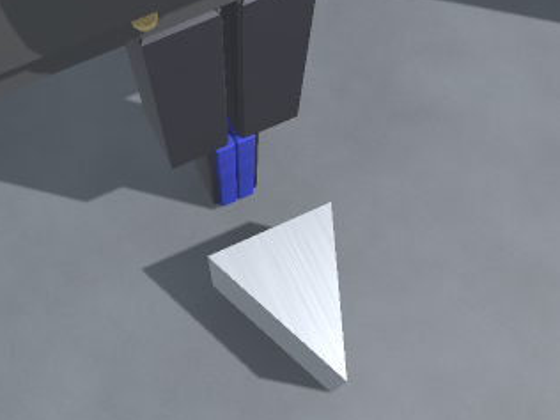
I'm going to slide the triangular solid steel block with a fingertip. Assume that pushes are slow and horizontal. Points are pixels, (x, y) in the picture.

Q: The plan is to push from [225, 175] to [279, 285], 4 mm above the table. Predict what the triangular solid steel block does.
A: It slides along with almost no turn.

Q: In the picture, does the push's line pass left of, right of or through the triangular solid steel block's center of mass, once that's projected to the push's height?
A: Through it

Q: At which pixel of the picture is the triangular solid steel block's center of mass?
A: [290, 292]

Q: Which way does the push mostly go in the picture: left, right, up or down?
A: down
